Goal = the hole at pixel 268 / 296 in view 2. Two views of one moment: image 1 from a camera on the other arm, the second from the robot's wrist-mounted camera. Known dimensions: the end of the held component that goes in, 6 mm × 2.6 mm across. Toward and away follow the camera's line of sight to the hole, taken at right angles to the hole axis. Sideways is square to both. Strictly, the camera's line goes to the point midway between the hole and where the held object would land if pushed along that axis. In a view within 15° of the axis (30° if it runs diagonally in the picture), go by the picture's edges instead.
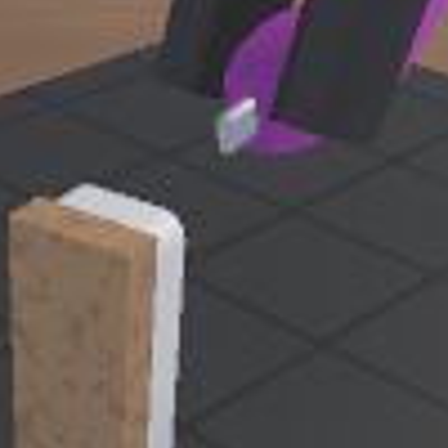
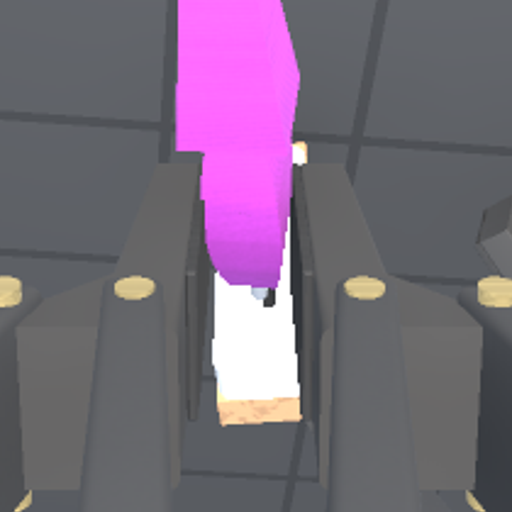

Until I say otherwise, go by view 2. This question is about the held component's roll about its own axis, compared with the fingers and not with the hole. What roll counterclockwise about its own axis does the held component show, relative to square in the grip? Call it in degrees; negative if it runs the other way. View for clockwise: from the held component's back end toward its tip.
-8
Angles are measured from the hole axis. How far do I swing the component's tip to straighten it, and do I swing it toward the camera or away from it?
6°, toward the camera
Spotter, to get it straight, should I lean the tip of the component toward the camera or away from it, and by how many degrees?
Toward the camera, 6°
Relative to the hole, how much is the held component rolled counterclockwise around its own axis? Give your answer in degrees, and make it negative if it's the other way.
-8
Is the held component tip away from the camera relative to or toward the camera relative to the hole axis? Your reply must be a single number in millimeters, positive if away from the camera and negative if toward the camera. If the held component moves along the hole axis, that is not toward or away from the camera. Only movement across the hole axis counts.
-18.0
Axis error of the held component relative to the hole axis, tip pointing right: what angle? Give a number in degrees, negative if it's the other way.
-1
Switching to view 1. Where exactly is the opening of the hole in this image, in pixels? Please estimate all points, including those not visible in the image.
(134, 303)
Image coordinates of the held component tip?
(224, 135)
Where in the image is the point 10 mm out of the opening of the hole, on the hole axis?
(170, 275)
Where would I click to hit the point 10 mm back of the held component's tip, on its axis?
(259, 108)
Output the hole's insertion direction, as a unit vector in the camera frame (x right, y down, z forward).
[-0.54, 0.52, -0.66]
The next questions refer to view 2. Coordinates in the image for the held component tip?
(260, 285)
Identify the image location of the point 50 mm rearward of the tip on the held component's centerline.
(234, 61)
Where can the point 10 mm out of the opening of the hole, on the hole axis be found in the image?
(263, 259)
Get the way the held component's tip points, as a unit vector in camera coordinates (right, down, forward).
[0.08, 0.76, 0.65]
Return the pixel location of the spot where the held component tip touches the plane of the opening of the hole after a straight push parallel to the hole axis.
(273, 372)
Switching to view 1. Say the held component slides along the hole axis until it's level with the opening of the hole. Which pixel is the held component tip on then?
(143, 189)
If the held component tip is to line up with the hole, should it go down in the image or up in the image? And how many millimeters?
Down, 12.1 mm
